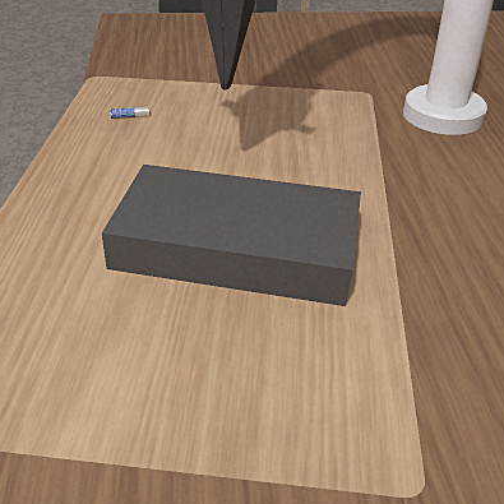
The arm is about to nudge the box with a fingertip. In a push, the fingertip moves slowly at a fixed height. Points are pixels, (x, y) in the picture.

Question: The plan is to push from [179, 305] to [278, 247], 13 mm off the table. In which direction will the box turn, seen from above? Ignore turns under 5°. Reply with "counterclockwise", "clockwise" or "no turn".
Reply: counterclockwise
